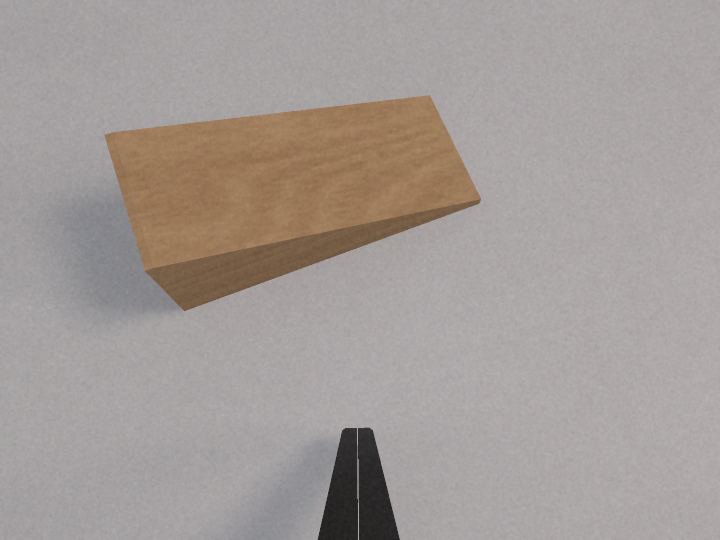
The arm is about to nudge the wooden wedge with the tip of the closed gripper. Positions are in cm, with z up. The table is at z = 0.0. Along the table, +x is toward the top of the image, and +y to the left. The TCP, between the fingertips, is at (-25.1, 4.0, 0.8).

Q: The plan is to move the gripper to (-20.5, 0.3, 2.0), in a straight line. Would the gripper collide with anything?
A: No.

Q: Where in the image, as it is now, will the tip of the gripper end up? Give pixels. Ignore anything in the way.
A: (511, 236)
